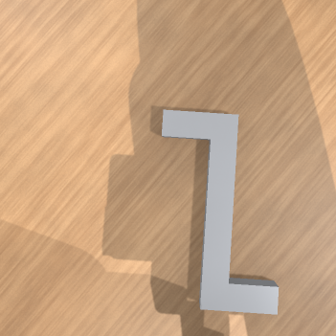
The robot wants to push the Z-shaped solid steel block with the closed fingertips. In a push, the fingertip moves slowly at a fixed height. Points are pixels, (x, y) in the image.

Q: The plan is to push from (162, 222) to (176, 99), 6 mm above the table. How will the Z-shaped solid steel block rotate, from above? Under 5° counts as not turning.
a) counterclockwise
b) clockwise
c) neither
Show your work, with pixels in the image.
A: In the image, it goes mostly up.
The center of mass is at (218, 209).
The push's line passes left of the center of mass.
Pushing up, left of the center of mass, turns it clockwise.
Answer: b
